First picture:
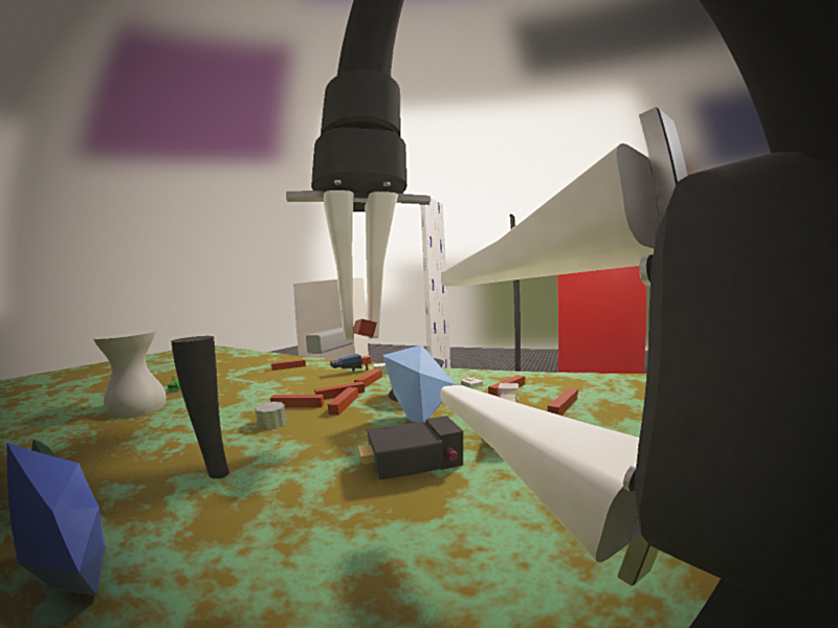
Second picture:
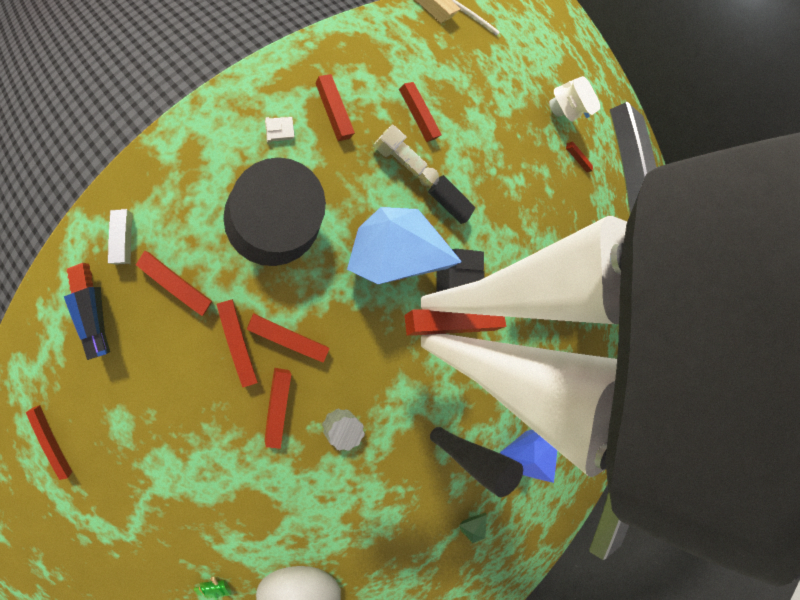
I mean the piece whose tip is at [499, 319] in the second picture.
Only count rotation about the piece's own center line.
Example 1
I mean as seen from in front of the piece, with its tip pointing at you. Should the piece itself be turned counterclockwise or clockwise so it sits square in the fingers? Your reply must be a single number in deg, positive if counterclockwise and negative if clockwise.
17
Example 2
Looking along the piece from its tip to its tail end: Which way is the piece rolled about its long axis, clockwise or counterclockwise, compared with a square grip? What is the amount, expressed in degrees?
clockwise, 17°
